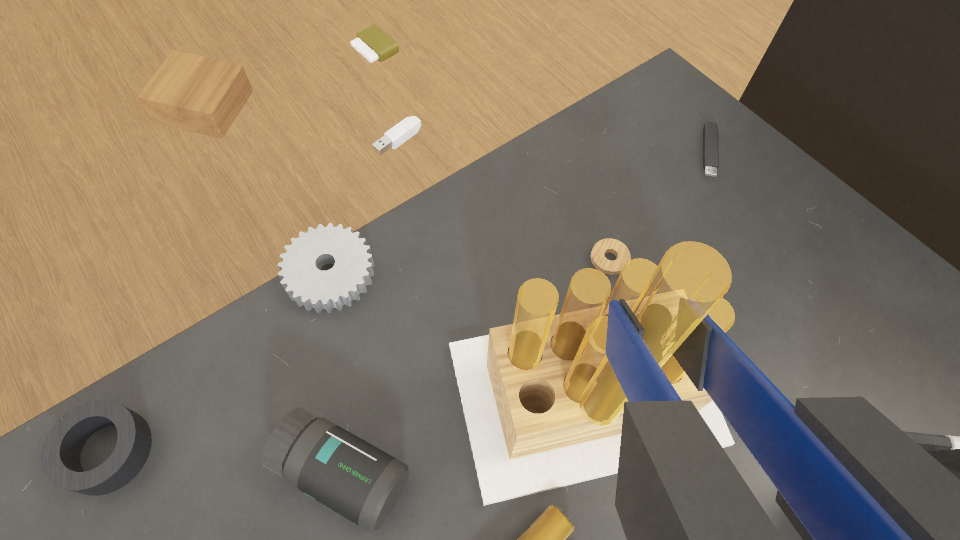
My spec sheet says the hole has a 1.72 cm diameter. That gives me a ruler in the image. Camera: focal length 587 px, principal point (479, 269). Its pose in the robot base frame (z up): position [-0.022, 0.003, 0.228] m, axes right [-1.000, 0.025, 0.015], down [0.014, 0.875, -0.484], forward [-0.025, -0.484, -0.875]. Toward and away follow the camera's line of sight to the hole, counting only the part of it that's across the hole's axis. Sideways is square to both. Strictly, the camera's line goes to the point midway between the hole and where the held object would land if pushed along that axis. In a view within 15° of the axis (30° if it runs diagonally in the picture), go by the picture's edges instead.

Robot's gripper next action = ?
Move the held vial 25.6 mm to the left and 3.5 mm away from the viewer. Then slide it straight in.
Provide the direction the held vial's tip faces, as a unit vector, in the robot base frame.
[0.00, -0.01, -1.00]
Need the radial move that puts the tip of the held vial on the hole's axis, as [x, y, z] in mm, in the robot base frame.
[20.2, -16.1, 0.0]
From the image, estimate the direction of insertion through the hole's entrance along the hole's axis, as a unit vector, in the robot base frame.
[0.00, 0.00, -1.00]
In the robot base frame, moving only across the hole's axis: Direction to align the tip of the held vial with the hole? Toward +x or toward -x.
+x
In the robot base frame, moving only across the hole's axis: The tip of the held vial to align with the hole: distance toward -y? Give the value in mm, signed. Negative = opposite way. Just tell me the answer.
16.1
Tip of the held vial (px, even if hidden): (599, 405)
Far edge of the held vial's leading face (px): (606, 390)
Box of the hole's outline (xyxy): [519, 378, 555, 413]
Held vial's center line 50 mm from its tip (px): (629, 364)
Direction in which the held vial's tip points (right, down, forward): [-0.02, 0.48, 0.88]
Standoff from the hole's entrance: 37.9 mm
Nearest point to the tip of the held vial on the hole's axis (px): (546, 368)
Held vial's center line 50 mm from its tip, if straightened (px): (628, 363)
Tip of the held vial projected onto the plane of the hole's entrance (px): (583, 429)
